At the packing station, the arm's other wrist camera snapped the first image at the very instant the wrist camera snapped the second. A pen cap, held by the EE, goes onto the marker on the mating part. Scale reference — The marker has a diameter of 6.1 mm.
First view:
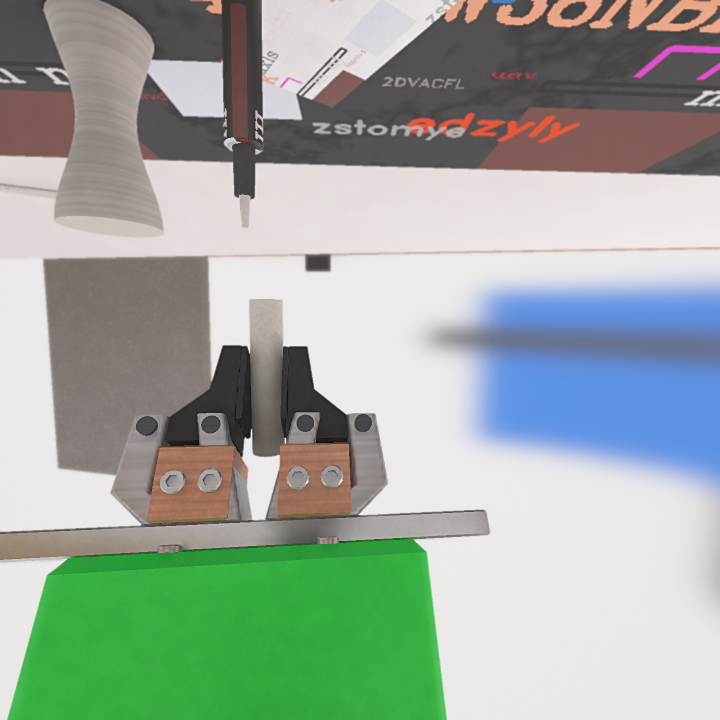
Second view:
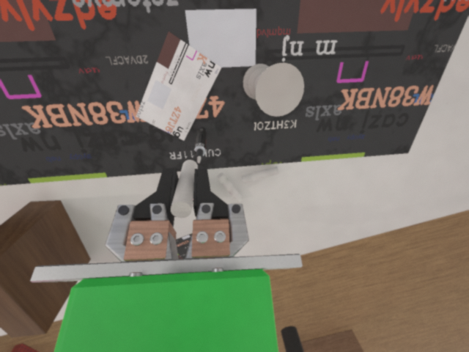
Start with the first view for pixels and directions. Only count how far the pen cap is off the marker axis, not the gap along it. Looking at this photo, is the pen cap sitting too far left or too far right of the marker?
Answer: It's sitting too far right.
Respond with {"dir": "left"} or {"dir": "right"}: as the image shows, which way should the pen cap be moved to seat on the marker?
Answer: {"dir": "left"}
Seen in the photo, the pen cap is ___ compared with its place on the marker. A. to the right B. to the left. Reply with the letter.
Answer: A
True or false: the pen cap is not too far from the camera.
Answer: False
